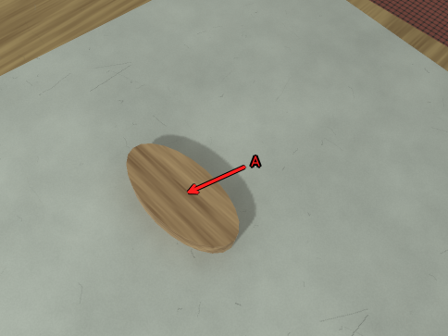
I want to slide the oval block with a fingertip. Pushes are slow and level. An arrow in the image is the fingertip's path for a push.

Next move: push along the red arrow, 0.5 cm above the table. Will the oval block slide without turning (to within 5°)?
Yes.
